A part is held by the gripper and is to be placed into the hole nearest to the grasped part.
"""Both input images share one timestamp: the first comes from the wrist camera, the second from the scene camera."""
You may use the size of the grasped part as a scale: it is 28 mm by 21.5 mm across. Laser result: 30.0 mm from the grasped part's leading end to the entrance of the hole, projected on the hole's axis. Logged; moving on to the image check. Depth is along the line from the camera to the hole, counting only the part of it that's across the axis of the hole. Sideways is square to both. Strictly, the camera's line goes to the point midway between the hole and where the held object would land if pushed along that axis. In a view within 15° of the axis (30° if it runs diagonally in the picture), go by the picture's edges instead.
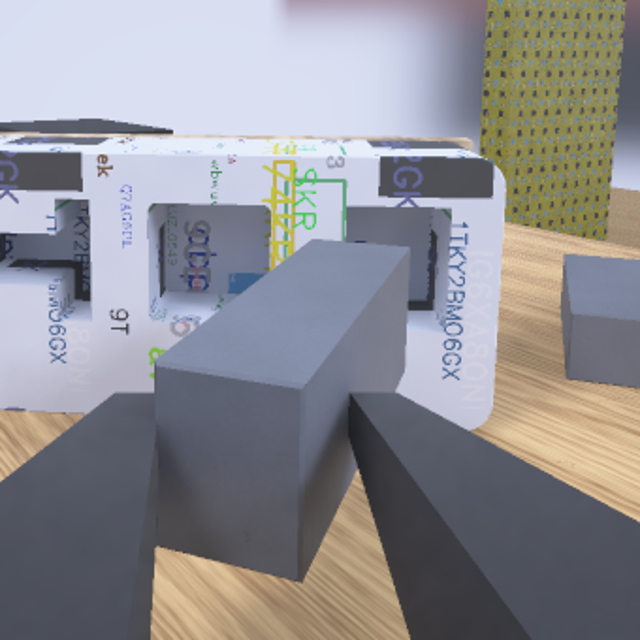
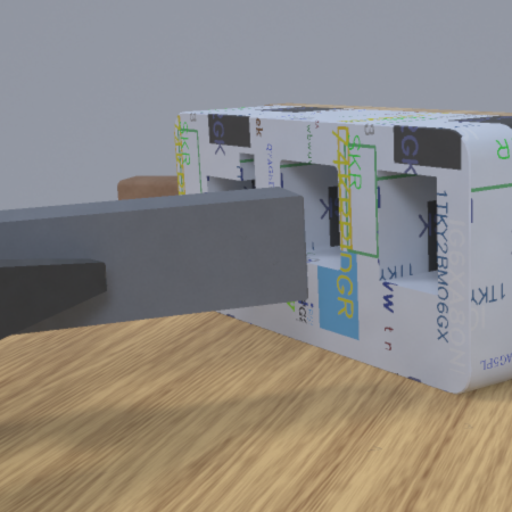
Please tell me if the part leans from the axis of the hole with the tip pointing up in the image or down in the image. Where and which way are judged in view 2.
down
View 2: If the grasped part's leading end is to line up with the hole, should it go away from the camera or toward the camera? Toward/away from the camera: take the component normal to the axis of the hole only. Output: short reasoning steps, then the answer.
View 2: tip at (294, 241), hole at (406, 231)
View 1: tip at (358, 303), hole at (396, 269)
Let g be the gap along the axis, d the offset away from view 2's camera, and s the offset downward in view 2
s ≈ -2.0 mm
In view 2 it looks 30.7 mm out along the axis: 0.78 g + 0.62 d = 30.7
In view 1 it looks -10.7 mm across the axis (right is positive): -0.97 d - 0.26 s = -10.7
Solving: g = 30.2 mm, d = 11.6 mm
So: toward
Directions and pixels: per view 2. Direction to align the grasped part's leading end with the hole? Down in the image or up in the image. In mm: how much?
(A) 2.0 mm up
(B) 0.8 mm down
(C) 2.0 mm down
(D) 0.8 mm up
C
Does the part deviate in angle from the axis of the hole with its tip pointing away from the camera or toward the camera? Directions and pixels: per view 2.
toward
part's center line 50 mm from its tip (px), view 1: (294, 384)
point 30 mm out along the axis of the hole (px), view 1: (413, 303)
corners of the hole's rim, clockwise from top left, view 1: (346, 205), (452, 207), (445, 332), (343, 328)
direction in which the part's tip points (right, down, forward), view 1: [0.40, -0.16, 0.90]
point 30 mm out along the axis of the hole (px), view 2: (319, 245)
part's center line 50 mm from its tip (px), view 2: (110, 260)
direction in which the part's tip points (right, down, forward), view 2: [0.94, -0.13, 0.31]
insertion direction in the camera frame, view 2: [0.81, -0.18, 0.56]
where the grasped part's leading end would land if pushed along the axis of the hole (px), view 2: (381, 228)
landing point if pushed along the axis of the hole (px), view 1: (349, 270)
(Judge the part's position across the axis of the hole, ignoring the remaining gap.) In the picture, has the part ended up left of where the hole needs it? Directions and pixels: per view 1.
Yes
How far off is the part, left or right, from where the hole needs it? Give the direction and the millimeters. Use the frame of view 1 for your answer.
11.1 mm left
